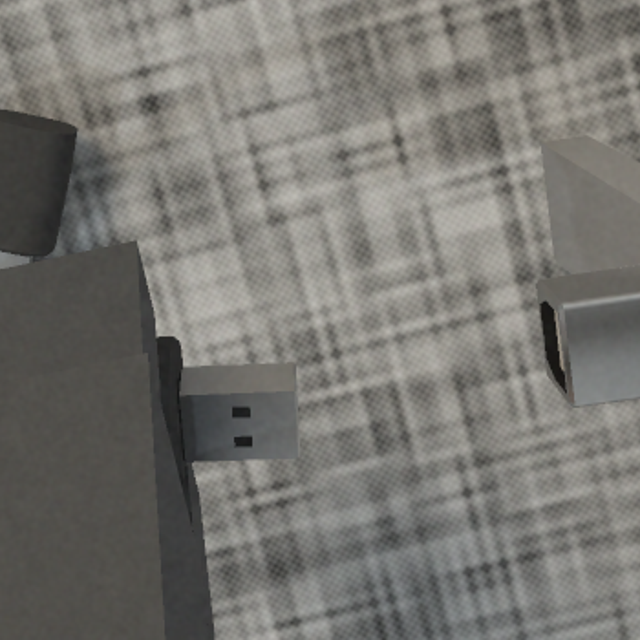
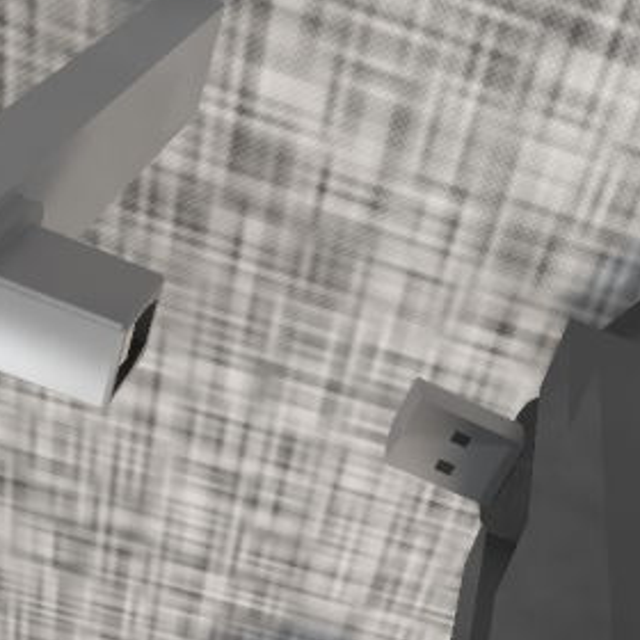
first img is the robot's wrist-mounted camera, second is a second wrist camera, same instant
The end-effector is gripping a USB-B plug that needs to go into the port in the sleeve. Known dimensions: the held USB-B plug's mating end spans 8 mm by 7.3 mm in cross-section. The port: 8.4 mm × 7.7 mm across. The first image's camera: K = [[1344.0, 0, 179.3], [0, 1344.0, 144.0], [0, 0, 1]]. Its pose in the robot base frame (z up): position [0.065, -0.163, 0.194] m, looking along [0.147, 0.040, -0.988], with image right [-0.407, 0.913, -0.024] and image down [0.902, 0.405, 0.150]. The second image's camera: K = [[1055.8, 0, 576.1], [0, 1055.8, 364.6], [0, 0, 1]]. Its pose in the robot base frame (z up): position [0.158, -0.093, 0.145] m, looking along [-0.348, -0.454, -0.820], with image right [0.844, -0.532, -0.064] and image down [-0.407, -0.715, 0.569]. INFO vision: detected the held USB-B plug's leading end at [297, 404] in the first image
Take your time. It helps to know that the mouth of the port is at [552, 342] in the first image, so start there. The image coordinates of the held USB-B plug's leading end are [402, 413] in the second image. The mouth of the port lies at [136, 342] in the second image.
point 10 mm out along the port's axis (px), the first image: [453, 356]
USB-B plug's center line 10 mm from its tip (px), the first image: [200, 408]
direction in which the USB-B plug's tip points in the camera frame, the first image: [1.00, -0.05, -0.08]
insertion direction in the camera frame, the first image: [0.99, -0.15, -0.05]
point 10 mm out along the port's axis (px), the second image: [235, 381]
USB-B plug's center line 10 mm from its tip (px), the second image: [490, 452]
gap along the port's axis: 26.2 mm
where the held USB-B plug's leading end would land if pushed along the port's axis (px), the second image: [146, 312]
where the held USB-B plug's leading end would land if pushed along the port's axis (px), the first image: [553, 368]
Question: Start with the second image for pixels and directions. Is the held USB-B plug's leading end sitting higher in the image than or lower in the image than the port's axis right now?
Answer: higher
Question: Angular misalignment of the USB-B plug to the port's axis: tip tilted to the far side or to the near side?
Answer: near side
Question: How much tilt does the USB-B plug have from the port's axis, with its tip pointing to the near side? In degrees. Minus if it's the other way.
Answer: 5
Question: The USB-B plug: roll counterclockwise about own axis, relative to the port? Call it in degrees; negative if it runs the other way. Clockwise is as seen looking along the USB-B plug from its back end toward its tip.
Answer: -14
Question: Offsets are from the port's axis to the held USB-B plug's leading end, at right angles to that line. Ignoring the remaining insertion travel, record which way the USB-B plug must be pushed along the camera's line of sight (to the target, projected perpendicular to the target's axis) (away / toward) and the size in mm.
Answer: Away, 1.2 mm
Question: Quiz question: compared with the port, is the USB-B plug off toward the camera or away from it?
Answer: Toward it
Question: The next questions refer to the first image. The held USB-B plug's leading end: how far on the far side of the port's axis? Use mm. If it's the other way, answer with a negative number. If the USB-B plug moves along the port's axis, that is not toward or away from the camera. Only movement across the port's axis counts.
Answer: 2.1
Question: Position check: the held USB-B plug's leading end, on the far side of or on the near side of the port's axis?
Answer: far side
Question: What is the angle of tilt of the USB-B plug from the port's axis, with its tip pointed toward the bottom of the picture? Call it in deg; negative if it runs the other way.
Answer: 6
